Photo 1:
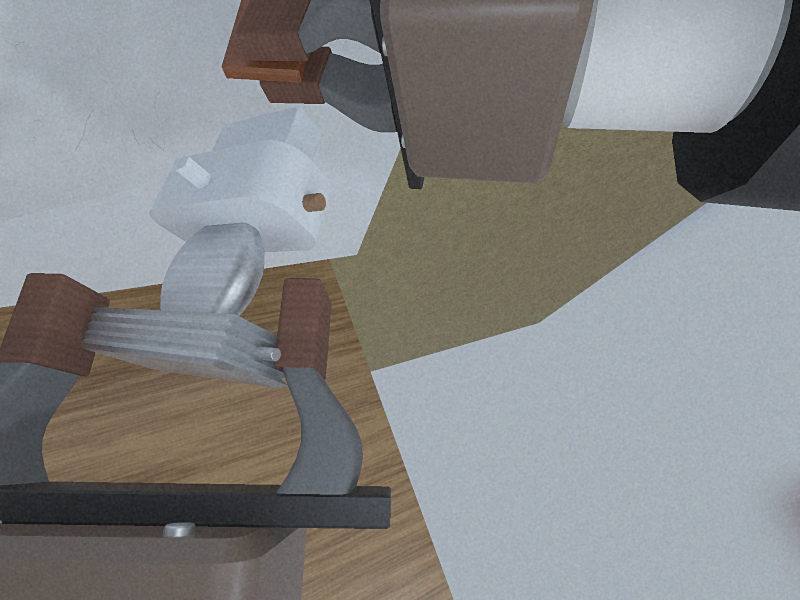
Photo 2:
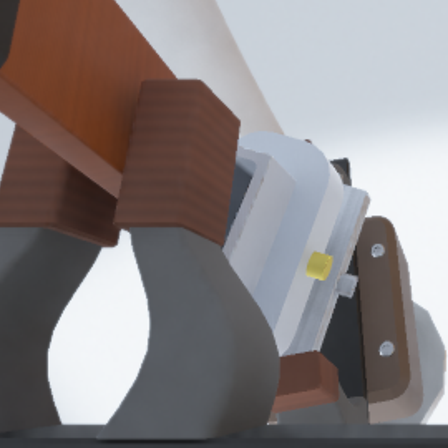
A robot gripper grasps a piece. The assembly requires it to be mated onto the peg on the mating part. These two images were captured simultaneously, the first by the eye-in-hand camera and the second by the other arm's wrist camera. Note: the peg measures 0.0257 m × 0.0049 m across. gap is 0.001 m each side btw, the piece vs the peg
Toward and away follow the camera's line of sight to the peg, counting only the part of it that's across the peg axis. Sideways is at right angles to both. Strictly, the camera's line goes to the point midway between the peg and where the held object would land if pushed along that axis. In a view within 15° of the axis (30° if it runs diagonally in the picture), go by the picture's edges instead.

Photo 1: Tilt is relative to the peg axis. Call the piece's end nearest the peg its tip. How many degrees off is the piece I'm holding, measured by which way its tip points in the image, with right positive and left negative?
7°
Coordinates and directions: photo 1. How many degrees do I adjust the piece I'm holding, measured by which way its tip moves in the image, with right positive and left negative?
-7°
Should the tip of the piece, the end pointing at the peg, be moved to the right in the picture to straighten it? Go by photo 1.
No
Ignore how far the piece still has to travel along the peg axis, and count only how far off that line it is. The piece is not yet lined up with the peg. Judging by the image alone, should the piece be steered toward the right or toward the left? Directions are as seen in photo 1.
Toward the left
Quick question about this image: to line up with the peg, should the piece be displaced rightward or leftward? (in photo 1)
It should be displaced leftward.
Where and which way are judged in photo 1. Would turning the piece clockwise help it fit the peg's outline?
Yes.
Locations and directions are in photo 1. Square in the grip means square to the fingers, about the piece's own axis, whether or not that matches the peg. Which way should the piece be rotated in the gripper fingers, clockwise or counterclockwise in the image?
Clockwise
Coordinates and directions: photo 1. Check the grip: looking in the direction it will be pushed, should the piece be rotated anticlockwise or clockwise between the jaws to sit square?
It should be rotated clockwise between the jaws.
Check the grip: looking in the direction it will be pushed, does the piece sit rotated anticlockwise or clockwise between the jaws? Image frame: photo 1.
It sits rotated anticlockwise between the jaws.
